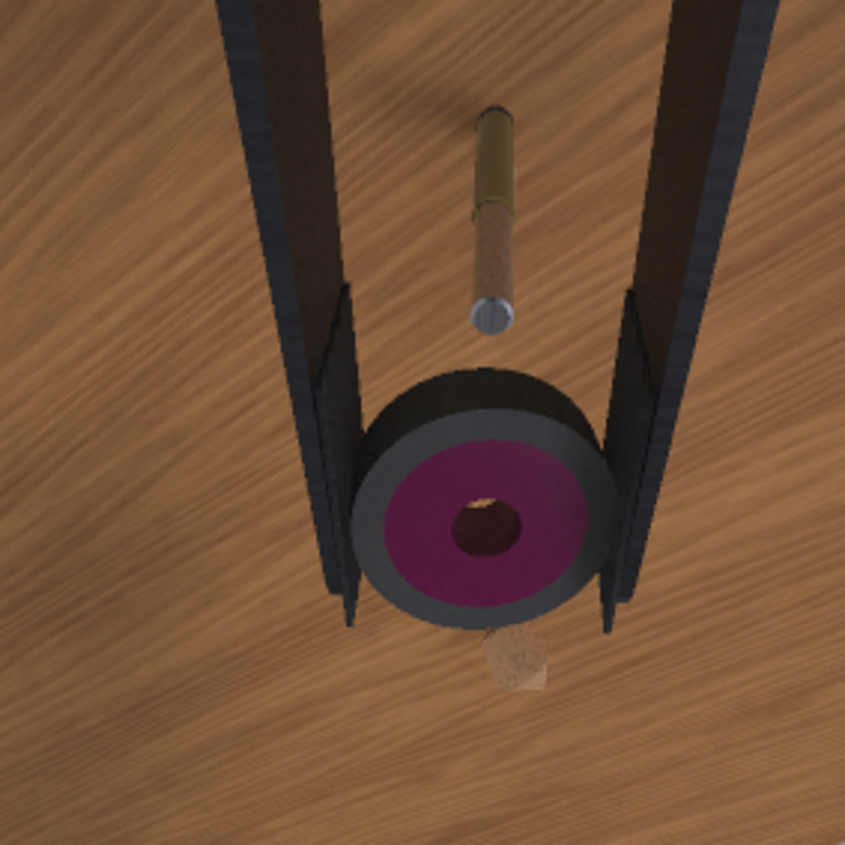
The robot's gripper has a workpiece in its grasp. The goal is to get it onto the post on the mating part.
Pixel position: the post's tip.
[491, 318]
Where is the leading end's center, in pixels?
[477, 479]
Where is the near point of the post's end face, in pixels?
[492, 301]
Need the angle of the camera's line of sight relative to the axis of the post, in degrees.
29 degrees
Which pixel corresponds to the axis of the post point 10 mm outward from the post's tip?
[491, 347]
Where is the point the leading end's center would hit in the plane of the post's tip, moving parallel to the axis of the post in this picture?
[482, 316]
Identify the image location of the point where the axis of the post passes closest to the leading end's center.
[488, 481]
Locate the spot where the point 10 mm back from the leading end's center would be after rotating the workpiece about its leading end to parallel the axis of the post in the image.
[475, 527]
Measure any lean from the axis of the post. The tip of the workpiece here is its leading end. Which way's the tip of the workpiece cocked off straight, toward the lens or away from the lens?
Away
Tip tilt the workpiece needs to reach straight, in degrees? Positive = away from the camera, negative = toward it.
-7°
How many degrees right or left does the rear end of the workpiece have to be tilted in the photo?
7° left.
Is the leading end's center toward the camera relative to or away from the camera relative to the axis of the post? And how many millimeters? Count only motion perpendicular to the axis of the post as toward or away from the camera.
0 mm
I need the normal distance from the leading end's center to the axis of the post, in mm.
2 mm
